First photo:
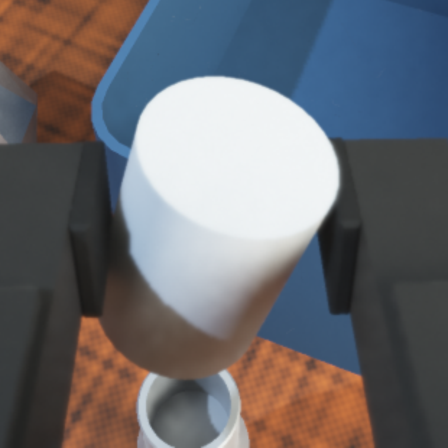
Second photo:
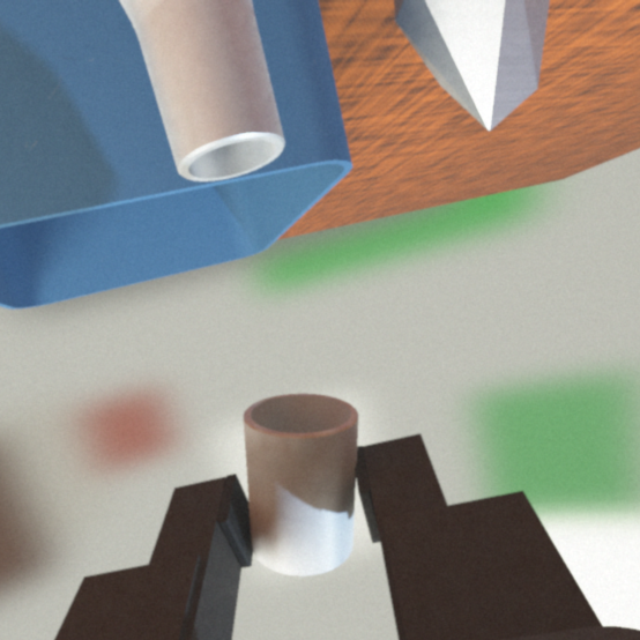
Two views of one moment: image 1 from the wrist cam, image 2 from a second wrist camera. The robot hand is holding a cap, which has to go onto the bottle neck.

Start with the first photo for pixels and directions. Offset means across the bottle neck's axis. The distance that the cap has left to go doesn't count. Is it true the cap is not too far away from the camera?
No
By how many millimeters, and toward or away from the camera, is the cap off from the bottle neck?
1.1 mm away from the camera.
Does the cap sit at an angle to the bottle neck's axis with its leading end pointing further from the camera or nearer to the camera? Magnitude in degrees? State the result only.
Nearer, 7.1 degrees
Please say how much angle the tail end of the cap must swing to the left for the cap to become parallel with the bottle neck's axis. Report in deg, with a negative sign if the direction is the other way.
15.7
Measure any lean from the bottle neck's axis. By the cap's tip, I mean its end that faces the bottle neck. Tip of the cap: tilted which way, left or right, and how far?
15.7° to the left
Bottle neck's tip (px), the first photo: (188, 404)
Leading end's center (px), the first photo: (177, 299)
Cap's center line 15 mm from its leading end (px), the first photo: (205, 233)
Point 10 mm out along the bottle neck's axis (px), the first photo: (186, 386)
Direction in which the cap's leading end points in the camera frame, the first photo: [-0.24, 0.70, 0.68]
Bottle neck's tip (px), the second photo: (232, 160)
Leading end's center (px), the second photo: (300, 412)
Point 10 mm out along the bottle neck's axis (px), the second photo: (249, 225)
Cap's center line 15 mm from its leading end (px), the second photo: (301, 481)
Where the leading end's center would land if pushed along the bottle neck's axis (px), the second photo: (234, 162)
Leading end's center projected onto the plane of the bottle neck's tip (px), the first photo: (188, 397)
